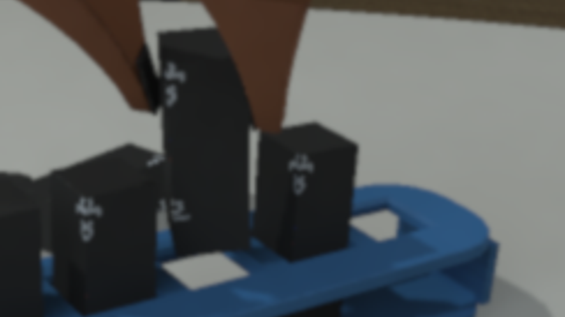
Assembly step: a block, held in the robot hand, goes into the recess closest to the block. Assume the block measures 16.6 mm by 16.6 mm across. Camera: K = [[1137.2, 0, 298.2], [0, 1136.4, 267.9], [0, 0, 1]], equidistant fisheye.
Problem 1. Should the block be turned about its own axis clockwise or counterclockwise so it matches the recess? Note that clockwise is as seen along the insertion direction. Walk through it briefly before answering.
Across its tip, its midline runs from (171, 238) to (244, 230)
Matched to the recess, that would run from (175, 246) to (239, 223)
So it's rolled about 23° clockwise
Final answer: counterclockwise
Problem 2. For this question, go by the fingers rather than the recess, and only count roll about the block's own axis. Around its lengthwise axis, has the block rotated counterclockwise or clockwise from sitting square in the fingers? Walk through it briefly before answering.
Across its tip, its midline runs from (171, 238) to (244, 230)
Square in the fingers, that would run from (173, 229) to (243, 240)
So it's rolled about 28° counterclockwise
Final answer: counterclockwise
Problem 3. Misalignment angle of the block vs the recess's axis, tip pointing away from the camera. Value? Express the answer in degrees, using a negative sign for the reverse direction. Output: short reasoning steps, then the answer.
Tip at (207, 234)
30 mm back along its center line: (203, 114)
If it were straight, that would be at (214, 108)
The difference has a component of 5.7 px toward the camera
At about 1.56 px/mm, that's 5.7 / 1.56 = 3.7 mm
Its rear end leans asin(3.7 / 30) = 7° that way, so its tip points away from the camera
Final answer: 7
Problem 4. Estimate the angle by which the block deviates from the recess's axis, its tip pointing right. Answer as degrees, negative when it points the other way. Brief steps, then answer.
Tip at (207, 234)
30 mm back along its center line: (203, 114)
If it were straight, that would be at (214, 108)
The difference has a component of 9.8 px left
At about 4.72 px/mm, that's 9.8 / 4.72 = 2.1 mm
Its rear end leans asin(2.1 / 30) = 4° that way, so its tip points right
Final answer: 4
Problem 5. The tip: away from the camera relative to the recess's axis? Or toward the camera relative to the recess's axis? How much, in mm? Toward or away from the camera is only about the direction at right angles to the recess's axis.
toward, 0.1 mm
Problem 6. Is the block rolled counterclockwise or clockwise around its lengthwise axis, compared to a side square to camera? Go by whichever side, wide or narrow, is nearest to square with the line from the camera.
counterclockwise
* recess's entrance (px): (206, 260)
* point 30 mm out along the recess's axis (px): (212, 136)
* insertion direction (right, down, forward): [-0.08, 0.89, 0.45]
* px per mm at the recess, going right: 4.4
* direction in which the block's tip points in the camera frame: [-0.01, 0.83, 0.56]
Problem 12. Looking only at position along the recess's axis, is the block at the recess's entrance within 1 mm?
no
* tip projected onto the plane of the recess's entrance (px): (206, 261)
